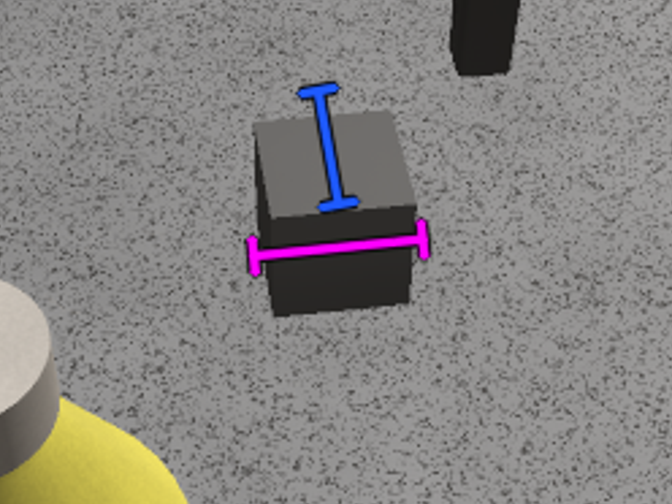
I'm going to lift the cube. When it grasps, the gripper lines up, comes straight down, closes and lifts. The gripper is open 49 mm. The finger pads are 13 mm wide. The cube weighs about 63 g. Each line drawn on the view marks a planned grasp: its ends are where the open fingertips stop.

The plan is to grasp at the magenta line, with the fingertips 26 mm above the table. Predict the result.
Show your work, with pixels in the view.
Open fingertips: (253, 255) and (422, 239)
Way in: clear.
The fingers overlap it by 16 mm from their tips.
Width at the pads: 40 mm
Once gripped, the pads press on it head-on.
Weight: about 63 g
Center of mass: (332, 213), 19 mm horizontally from the middle of where it's gripped
The pads can hold that.
Answer: It's held firmly, and lifts cleanly.
